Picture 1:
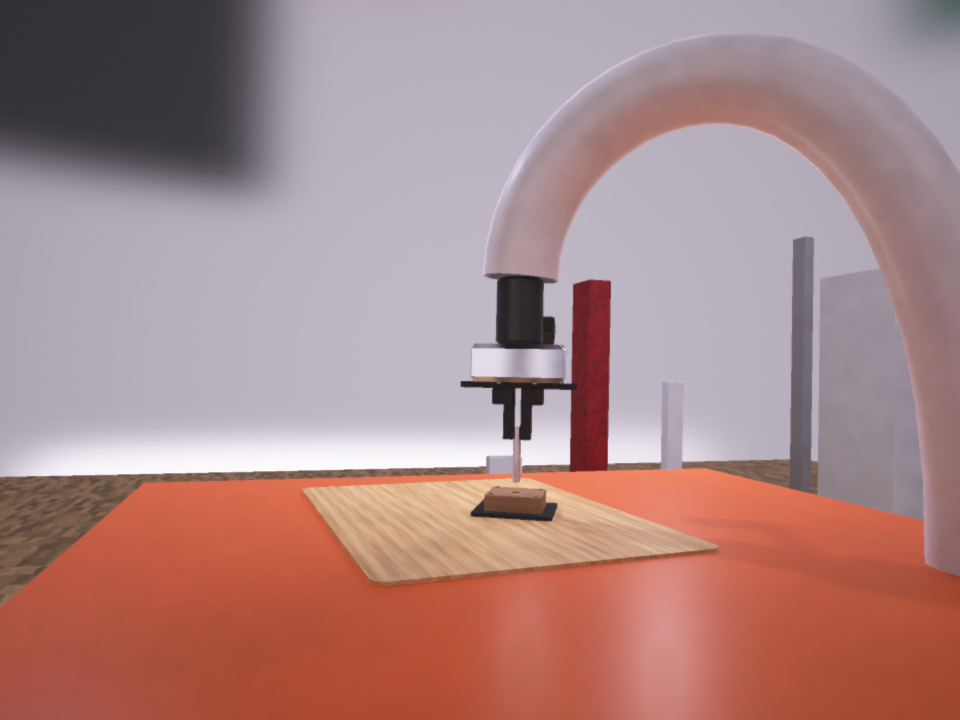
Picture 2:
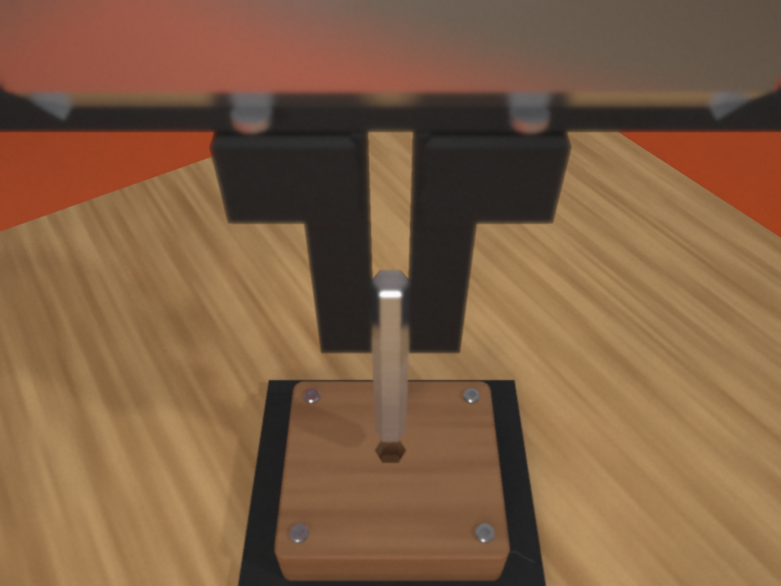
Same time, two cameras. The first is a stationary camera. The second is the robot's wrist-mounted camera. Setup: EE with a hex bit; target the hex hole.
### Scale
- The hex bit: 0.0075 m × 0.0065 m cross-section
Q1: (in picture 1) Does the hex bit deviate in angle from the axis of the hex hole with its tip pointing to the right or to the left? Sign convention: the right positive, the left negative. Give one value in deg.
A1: 0
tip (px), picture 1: [516, 481]
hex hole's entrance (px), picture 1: [516, 492]
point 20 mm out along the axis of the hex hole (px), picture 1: [516, 471]
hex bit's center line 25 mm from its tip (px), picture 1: [516, 455]
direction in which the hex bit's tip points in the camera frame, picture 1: [-0.02, 1.00, -0.02]
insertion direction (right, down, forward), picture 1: [-0.02, 1.00, -0.02]
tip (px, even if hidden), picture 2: [390, 430]
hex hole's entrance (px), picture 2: [390, 450]
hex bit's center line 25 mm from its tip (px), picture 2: [390, 370]
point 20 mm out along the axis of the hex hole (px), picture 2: [390, 407]
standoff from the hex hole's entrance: 10.0 mm
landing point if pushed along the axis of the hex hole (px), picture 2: [390, 451]
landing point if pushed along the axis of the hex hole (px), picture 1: [516, 492]
